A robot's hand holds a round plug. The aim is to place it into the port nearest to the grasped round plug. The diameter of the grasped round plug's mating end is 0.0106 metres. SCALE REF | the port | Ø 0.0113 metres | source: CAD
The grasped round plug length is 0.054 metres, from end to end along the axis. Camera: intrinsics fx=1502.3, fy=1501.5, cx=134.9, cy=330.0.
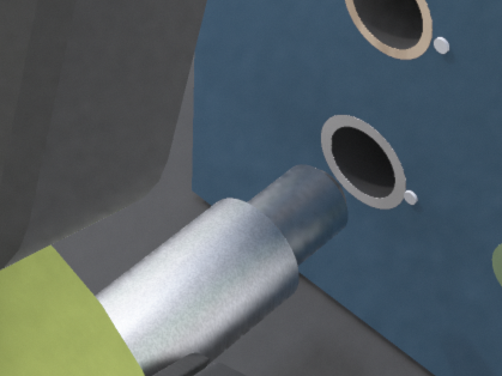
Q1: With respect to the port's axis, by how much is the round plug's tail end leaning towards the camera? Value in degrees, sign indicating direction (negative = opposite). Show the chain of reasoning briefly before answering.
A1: Tip at [324, 192]
30 mm back along its center line: [166, 318]
If it were straight, that would be at [163, 322]
The difference has a component of 4.6 px closer to the camera
At about 3.28 px/mm, that's 4.6 / 3.28 = 1.4 mm
Its tail end leans asin(1.4 / 30) = 3° that way, so its tip points farther from the camera
Final answer: 3
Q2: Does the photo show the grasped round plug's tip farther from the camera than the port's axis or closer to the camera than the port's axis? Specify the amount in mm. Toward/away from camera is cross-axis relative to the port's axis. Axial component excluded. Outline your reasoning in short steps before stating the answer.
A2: Tip at [324, 192], port at [362, 162]
Gap along the axis ≈ 7.5 mm
Pushed straight in, it lands at [362, 162]
Its miss has a component of 0.7 px farther from the camera
Scale that way ≈ 4.19 px/mm
Offset = 0.7 / 4.19 = 0.2 mm
Final answer: Farther, 0.2 mm
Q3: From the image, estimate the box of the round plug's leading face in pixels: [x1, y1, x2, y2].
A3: [303, 168, 346, 216]
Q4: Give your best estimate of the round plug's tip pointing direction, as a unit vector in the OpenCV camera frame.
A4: [0.71, -0.56, 0.43]
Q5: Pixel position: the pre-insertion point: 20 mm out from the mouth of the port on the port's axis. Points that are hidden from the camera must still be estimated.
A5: [260, 245]
